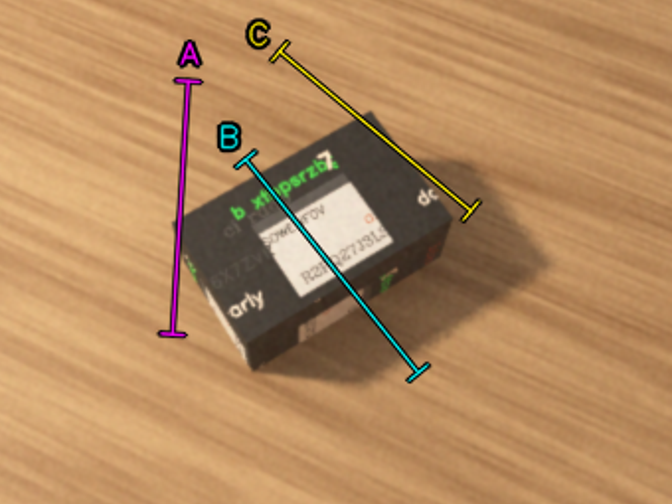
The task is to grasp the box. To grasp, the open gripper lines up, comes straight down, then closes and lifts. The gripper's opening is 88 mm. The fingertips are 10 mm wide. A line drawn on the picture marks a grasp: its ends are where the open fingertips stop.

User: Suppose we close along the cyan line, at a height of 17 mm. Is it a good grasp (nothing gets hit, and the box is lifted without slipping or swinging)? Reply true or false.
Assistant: true
